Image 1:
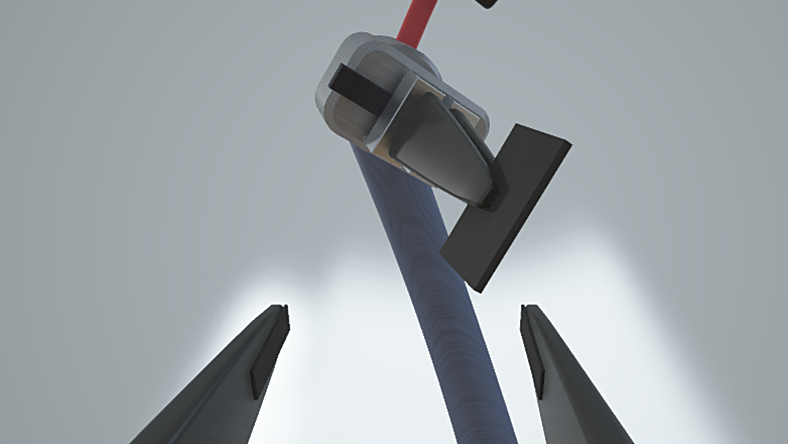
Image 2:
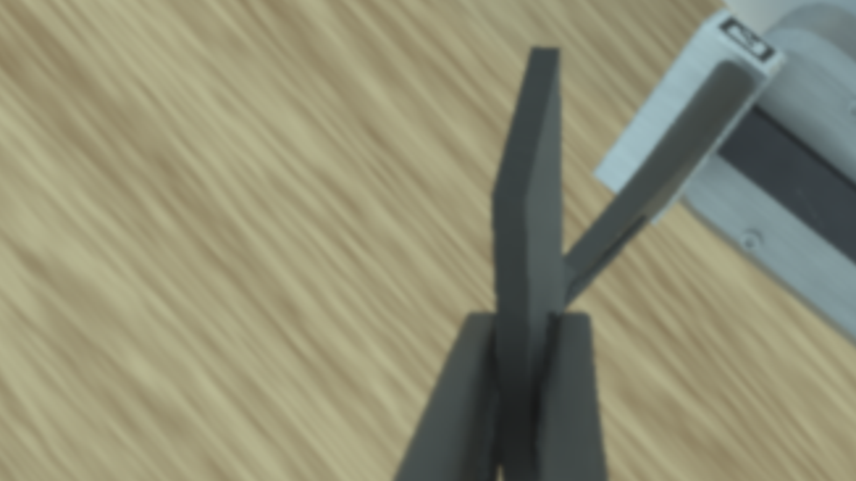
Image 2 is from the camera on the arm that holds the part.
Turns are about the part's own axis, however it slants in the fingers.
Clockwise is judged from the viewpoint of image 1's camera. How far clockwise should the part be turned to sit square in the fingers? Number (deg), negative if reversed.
0
